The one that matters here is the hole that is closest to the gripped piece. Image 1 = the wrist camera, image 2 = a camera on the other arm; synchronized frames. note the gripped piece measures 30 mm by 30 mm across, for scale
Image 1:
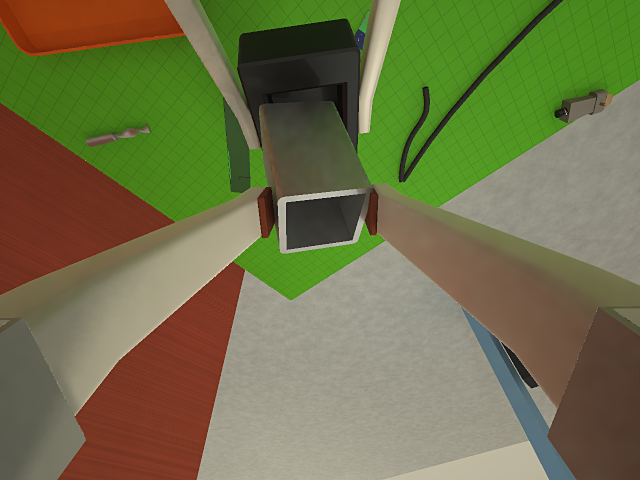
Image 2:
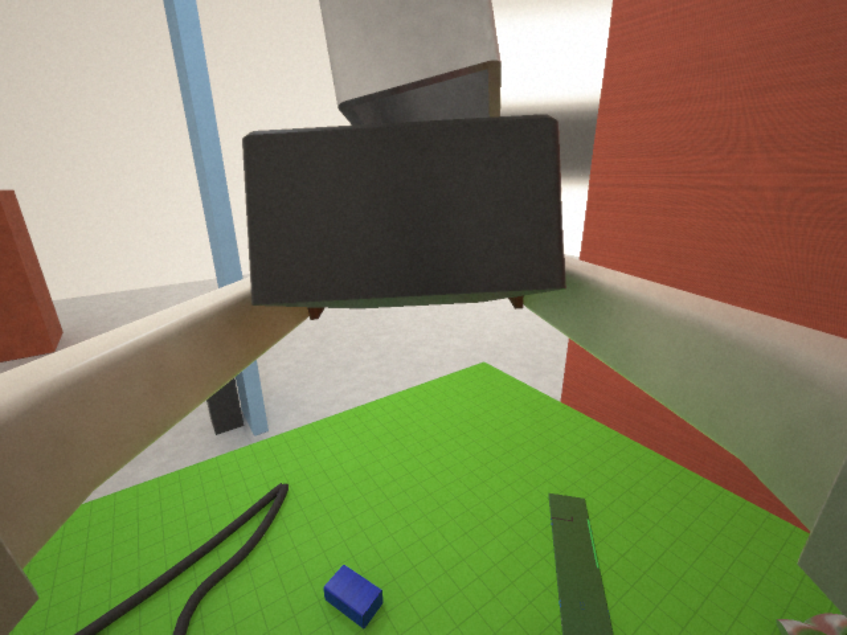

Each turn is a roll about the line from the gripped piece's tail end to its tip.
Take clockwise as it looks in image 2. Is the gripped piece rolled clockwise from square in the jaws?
no
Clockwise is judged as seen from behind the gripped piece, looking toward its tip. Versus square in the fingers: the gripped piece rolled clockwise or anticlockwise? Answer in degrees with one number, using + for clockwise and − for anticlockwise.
7
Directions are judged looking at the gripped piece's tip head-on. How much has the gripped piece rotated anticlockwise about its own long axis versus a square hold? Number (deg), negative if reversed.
7
